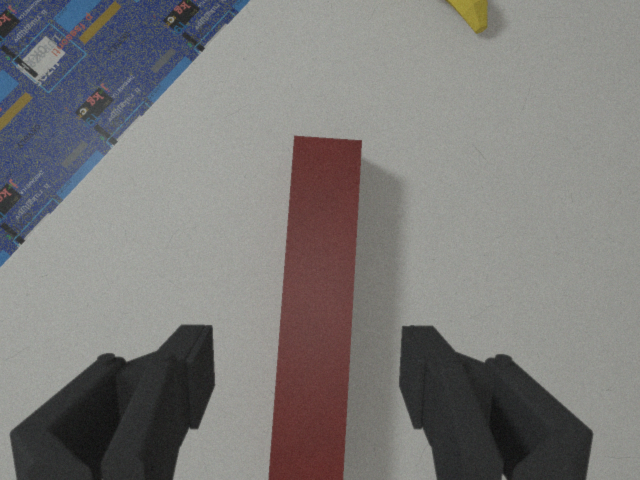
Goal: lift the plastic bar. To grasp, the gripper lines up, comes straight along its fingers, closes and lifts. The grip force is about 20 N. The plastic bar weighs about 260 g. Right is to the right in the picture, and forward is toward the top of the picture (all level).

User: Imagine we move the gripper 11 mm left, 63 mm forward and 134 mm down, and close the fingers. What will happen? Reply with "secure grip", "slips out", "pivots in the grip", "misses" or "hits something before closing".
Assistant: hits something before closing
